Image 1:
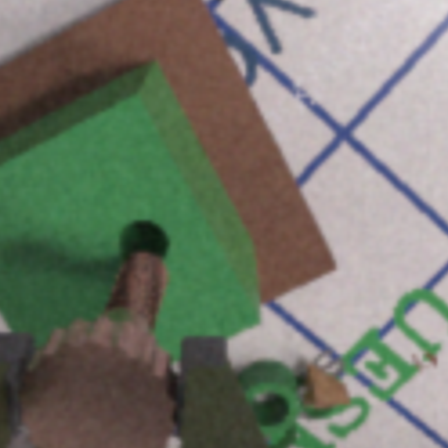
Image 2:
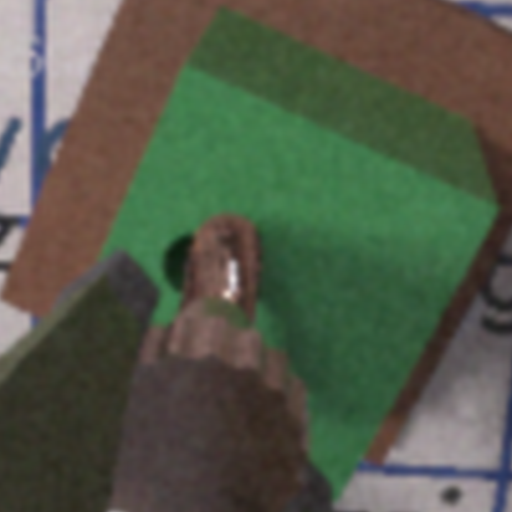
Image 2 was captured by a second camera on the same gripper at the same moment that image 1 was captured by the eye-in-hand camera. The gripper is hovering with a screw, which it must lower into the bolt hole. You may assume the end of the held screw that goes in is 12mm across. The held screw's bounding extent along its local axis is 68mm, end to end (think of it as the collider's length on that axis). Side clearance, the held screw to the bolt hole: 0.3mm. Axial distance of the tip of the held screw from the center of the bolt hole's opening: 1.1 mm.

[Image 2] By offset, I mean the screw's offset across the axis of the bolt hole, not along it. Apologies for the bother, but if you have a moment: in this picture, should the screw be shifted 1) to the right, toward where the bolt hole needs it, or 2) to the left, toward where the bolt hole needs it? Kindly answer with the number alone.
2
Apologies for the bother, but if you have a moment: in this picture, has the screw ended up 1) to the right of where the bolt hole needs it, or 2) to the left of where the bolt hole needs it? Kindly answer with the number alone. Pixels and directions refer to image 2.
1
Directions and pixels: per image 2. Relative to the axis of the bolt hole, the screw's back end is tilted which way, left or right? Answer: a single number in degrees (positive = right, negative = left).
+2.3
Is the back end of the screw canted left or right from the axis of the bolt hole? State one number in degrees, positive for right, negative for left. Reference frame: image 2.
+2.3
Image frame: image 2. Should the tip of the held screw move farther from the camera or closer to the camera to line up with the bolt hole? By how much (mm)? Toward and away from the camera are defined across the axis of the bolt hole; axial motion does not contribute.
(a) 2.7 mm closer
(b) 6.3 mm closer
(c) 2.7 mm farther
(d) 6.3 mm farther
d
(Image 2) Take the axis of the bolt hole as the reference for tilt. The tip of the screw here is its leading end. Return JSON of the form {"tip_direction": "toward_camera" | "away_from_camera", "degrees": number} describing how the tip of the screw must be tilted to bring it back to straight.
{"tip_direction": "away_from_camera", "degrees": 1.7}
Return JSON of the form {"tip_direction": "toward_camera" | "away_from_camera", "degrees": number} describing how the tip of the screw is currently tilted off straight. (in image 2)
{"tip_direction": "toward_camera", "degrees": 1.7}
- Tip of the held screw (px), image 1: x=144, y=274
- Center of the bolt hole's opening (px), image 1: x=143, y=243
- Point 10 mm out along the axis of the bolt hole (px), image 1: x=140, y=258
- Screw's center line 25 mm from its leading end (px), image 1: x=130, y=315
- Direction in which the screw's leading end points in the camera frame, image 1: [0.05, -0.24, 0.97]
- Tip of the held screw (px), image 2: x=228, y=243
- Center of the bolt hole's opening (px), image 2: x=197, y=266
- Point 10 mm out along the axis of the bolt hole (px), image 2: x=190, y=288
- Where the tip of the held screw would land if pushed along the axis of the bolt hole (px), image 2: x=229, y=241
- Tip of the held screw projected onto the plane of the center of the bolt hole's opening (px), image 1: x=145, y=272
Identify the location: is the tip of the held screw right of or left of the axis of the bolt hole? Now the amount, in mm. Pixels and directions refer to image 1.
1.9 mm right
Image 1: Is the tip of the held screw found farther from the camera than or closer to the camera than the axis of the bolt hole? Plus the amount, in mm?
7.3 mm farther
